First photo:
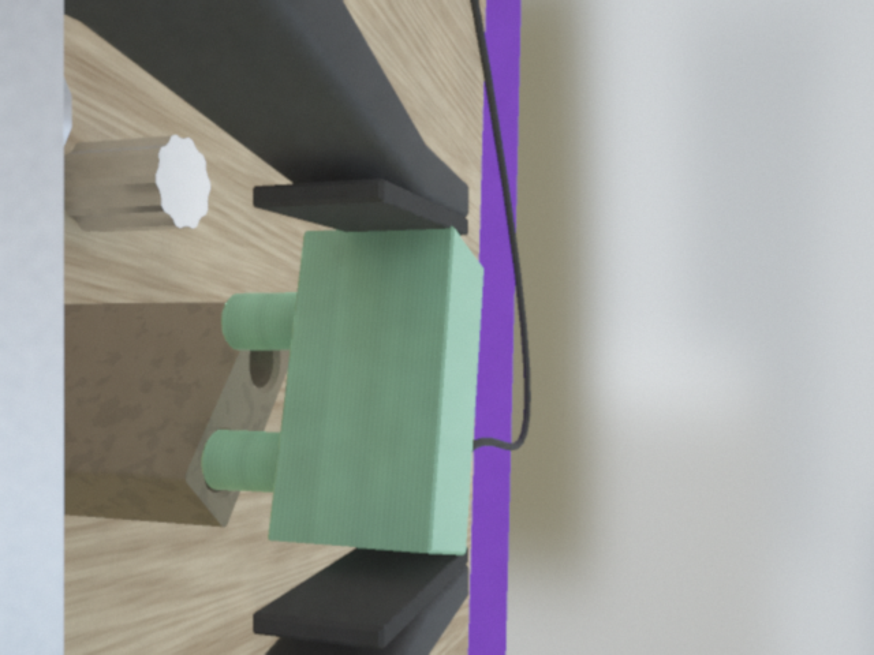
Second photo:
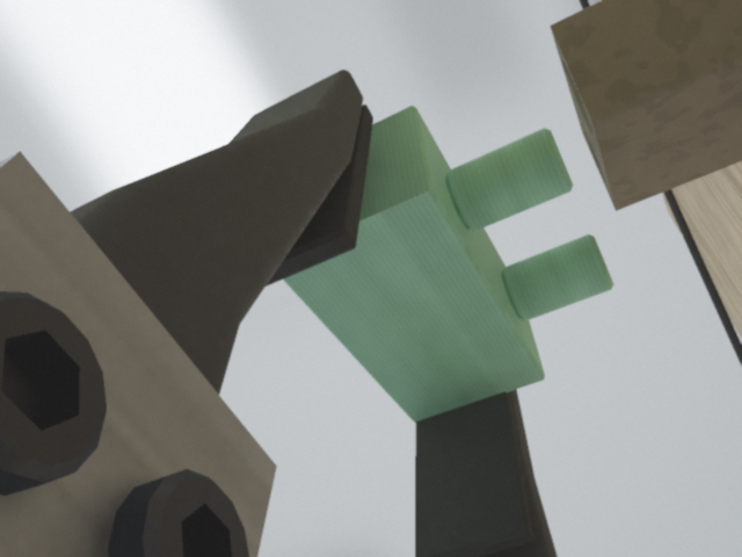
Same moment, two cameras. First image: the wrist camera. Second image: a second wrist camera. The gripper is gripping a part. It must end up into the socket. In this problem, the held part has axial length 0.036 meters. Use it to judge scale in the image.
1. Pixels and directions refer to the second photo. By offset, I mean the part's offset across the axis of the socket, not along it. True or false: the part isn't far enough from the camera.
True
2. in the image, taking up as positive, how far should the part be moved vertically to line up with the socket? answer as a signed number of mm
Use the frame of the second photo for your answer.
+10.4 mm
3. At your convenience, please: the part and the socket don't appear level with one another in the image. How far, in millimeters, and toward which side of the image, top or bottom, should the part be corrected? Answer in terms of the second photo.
Toward the top, 10.4 mm
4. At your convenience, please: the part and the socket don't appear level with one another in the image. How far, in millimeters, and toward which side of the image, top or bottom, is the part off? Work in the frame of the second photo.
Toward the bottom, 10.4 mm
